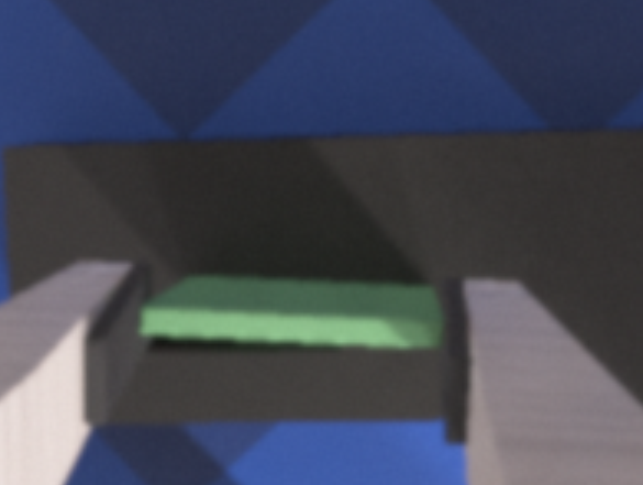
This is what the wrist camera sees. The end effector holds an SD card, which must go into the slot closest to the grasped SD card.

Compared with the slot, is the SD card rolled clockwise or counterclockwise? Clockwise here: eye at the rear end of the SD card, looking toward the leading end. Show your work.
Across its leading end, its midline runs from (191, 286) to (431, 298)
Matched to the slot, that would run from (191, 294) to (432, 290)
So it's rolled about 4° clockwise
Answer: Clockwise
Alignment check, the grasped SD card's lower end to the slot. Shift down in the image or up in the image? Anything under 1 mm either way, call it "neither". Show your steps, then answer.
Leading end at (311, 292), slot at (204, 325)
Gap along the axis ≈ 0.4 mm
Pushed straight in, it lands at (311, 291)
Its miss has a component of 35.6 px up in the image
Scale that way ≈ 9.86 px/mm
Offset = 35.6 / 9.86 = 3.6 mm
Answer: Down
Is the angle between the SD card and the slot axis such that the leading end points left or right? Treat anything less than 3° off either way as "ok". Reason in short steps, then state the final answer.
Leading end at (311, 292)
30 mm back along its center line: (292, 324)
If it were straight, that would be at (285, 339)
The difference has a component of 7.1 px right
At about 12.41 px/mm, that's 7.1 / 12.41 = 0.6 mm
Its rear end leans asin(0.6 / 30) = 1° that way, so its leading end points left
Answer: ok
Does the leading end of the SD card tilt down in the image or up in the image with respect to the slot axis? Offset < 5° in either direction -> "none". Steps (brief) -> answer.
Leading end at (311, 292)
30 mm back along its center line: (292, 324)
If it were straight, that would be at (285, 339)
The difference has a component of 14.8 px up in the image
At about 12.31 px/mm, that's 14.8 / 12.31 = 1.2 mm
Its rear end leans asin(1.2 / 30) = 2° that way, so its leading end points down in the image
Answer: none
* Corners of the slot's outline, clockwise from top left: (75, 306), (333, 302), (334, 345), (77, 348)
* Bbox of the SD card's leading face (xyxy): [191, 276, 432, 308]
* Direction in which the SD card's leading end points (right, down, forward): [0.08, -0.09, 0.99]
